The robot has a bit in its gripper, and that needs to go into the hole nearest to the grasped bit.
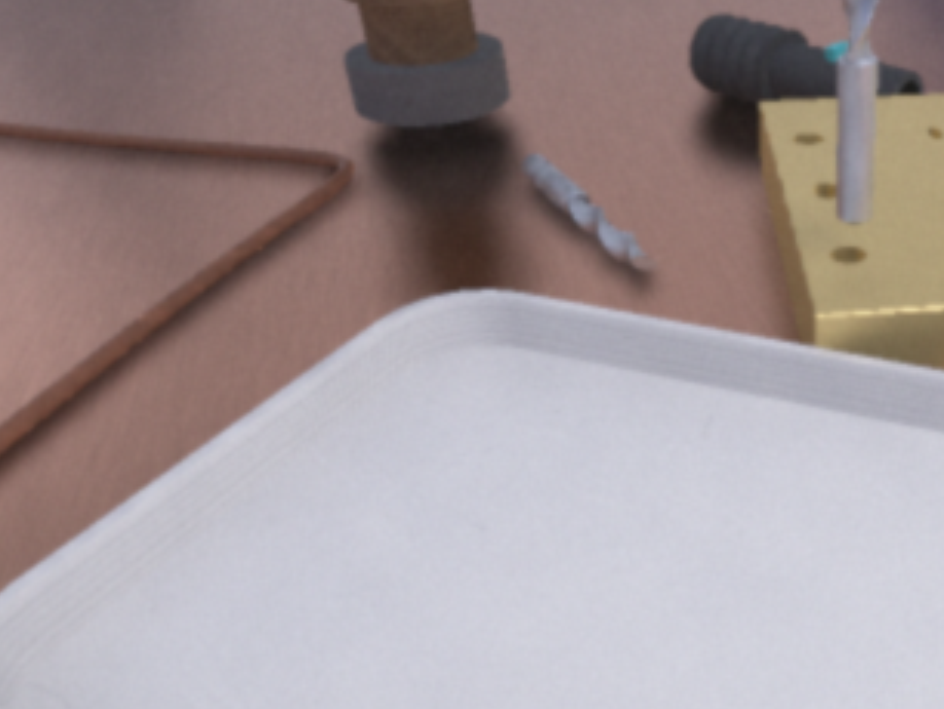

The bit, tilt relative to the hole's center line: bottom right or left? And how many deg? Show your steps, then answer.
Bottom at [854, 218]
30 mm back along its center line: [857, 73]
If it were straight, that would be at [856, 75]
The difference has a component of 0.5 px right
At about 5.19 px/mm, that's 0.5 / 5.19 = 0.1 mm
Its top leans asin(0.1 / 30) = 0° that way
So: 0°

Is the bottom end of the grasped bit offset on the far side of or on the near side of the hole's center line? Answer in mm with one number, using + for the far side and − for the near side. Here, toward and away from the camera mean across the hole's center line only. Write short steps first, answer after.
Bottom at [854, 218], hole at [848, 254]
Gap along the axis ≈ 8.7 mm
Pushed straight in, it lands at [853, 256]
Its miss has a component of 2.0 px to the near side
Scale that way ≈ 2.11 px/mm
Offset = 2.0 / 2.11 = 0.9 mm
So: -0.9

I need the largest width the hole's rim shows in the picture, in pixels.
37

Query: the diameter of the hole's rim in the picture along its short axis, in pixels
17

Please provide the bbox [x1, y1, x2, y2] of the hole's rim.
[829, 246, 867, 263]

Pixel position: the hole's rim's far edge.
[848, 246]

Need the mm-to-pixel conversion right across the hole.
4.7

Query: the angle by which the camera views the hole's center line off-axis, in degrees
64
